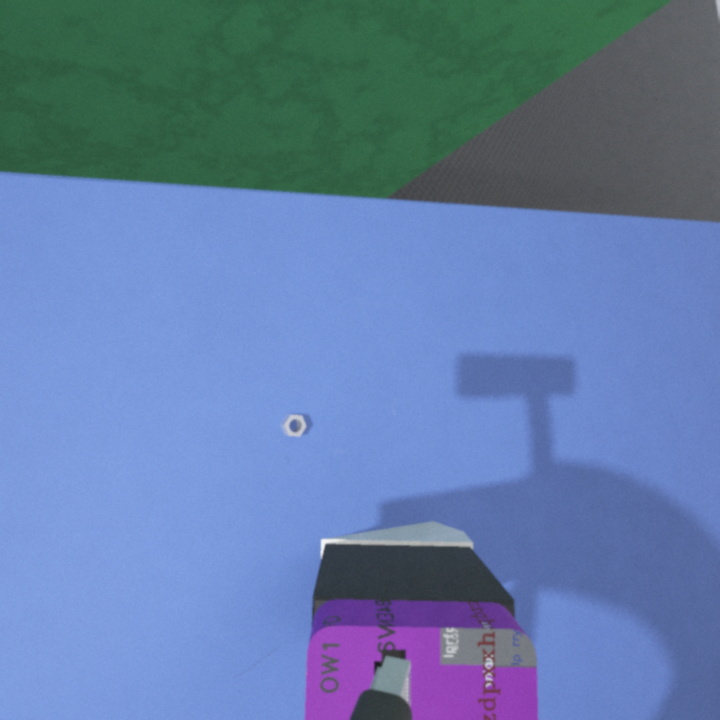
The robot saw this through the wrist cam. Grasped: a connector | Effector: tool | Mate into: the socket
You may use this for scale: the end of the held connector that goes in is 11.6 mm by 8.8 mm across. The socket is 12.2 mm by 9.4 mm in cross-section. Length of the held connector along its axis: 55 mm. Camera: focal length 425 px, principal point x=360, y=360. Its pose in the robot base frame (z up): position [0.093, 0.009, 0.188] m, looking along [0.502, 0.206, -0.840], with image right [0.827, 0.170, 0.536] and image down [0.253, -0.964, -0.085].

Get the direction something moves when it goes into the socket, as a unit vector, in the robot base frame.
[0.52, 0.09, -0.85]
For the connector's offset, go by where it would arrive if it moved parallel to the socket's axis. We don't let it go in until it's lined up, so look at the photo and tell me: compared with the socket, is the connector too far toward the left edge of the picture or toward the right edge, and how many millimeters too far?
Toward the right edge, 0.9 mm
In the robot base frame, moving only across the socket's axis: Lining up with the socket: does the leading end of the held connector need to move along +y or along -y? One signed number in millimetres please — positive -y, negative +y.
+5.3
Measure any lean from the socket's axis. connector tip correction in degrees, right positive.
-18
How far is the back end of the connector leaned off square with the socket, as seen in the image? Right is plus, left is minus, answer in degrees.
-18°
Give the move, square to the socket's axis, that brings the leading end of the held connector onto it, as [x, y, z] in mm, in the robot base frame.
[1.0, -5.3, 0.0]
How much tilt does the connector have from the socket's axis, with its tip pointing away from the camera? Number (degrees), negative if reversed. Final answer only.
-1
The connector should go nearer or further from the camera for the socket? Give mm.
Further, 5.3 mm.
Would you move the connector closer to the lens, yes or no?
No
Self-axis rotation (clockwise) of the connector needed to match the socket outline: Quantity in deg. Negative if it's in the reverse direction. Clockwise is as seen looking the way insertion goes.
0
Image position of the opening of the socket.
x=393, y=671
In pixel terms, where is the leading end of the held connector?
x=398, y=680
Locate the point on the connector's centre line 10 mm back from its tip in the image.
x=389, y=707
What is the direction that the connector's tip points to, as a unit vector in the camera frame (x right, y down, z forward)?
[0.29, 0.05, 0.96]
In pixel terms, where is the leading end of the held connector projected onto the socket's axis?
x=398, y=702
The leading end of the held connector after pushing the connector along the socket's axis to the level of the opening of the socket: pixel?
x=393, y=651
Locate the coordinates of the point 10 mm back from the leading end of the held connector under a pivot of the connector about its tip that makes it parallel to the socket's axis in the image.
x=402, y=706
